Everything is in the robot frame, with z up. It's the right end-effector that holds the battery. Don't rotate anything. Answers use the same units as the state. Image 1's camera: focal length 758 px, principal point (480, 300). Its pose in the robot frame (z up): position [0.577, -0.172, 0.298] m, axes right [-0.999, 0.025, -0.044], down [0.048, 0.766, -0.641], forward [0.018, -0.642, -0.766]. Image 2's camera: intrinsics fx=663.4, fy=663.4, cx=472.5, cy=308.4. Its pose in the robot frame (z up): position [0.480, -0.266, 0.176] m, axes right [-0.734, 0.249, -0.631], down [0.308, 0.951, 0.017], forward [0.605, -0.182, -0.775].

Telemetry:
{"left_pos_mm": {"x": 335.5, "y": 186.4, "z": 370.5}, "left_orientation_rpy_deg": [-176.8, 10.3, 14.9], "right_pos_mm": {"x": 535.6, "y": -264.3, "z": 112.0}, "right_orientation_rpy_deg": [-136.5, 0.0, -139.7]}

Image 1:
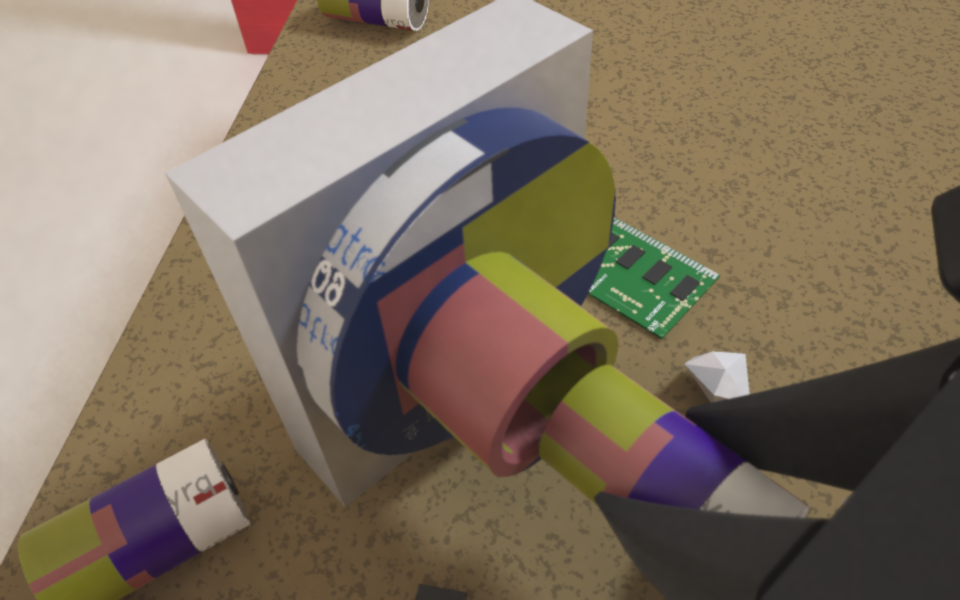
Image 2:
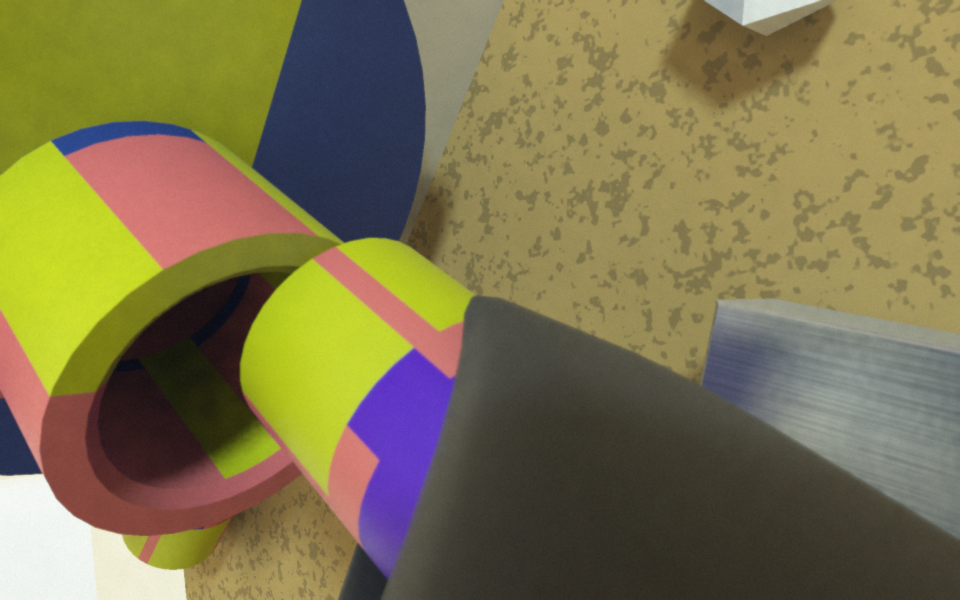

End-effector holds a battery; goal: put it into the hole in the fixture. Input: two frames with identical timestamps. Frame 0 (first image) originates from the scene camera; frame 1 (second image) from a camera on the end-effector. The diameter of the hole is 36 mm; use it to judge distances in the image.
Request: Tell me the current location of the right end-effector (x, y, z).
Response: {"x": 535.6, "y": -264.3, "z": 112.0}
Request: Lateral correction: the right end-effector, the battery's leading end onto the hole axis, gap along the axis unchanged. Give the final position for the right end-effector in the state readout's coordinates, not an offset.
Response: {"x": 542.2, "y": -258.6, "z": 125.4}
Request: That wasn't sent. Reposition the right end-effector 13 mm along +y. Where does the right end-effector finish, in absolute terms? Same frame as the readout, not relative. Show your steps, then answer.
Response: Now at {"x": 535.6, "y": -264.3, "z": 112.0}
Move by {"x": 0.0, "y": 13.0, "z": 0.0}
x: 535.6 + 0.0 = 535.6
y: -264.3 + 13.0 = -251.3
z: 112.0 + 0.0 = 112.0
=> {"x": 535.6, "y": -251.3, "z": 112.0}
